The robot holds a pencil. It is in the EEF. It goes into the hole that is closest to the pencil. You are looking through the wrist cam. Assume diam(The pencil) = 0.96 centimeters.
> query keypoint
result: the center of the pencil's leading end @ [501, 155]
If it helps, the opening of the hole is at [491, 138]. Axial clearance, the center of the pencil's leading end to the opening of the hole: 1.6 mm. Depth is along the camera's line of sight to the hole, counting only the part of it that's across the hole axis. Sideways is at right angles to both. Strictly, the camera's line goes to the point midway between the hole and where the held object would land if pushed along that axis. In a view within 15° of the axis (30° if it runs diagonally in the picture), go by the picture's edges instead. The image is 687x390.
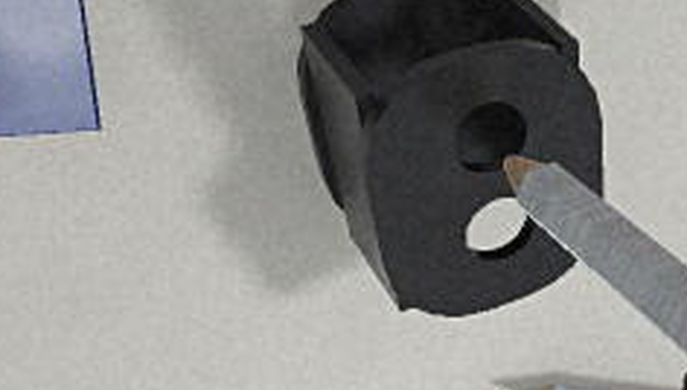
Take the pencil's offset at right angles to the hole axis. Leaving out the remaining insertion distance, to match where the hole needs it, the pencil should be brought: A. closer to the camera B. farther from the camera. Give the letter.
A

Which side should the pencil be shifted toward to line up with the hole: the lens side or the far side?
the lens side

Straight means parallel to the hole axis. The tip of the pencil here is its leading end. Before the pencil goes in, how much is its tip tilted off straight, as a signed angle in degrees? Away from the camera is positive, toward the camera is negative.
+7°

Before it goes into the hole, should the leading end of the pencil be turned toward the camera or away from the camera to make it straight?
toward

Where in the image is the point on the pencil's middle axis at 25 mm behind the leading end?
[574, 216]

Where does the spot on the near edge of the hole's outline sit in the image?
[468, 113]

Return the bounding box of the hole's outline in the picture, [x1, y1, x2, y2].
[453, 102, 527, 173]

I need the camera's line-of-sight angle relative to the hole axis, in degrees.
38

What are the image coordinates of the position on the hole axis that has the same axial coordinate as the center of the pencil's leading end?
[495, 142]

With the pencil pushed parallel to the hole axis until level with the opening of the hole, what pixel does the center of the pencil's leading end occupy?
[497, 150]

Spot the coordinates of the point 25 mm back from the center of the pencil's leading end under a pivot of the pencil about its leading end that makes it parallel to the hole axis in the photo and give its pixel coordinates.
[574, 237]
